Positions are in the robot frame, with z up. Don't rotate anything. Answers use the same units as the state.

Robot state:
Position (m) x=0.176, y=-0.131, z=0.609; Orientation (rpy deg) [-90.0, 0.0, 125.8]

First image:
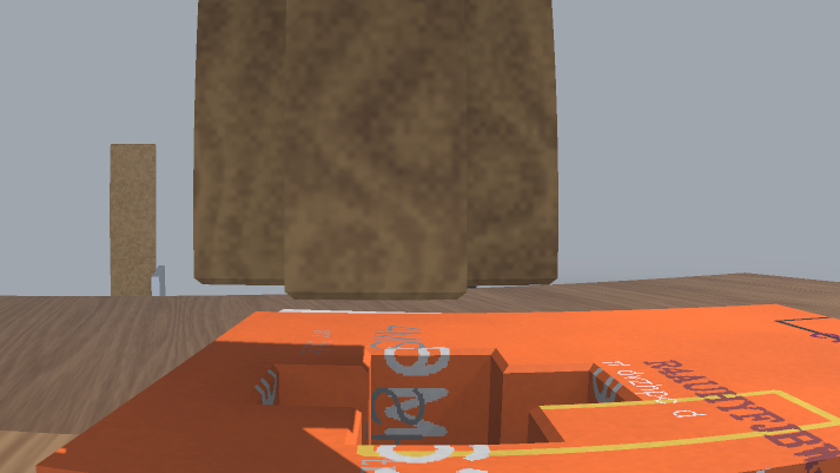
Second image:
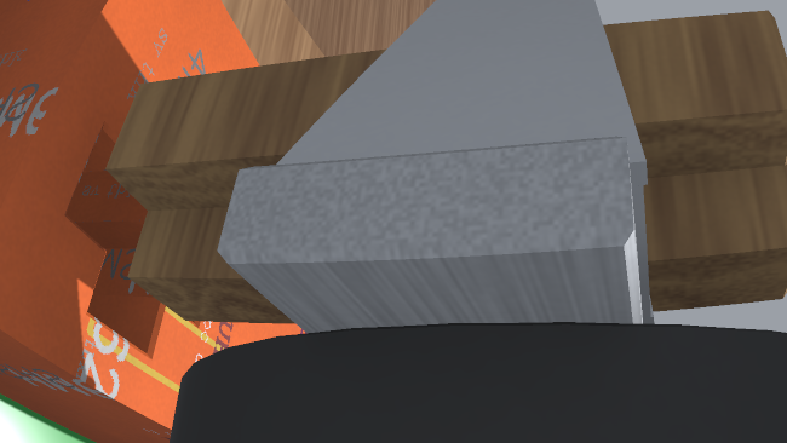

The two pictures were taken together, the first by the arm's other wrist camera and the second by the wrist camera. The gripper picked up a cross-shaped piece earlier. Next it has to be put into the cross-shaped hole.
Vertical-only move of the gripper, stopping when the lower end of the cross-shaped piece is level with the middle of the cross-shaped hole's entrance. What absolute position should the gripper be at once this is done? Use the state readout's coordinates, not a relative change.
x=0.176, y=-0.131, z=0.599
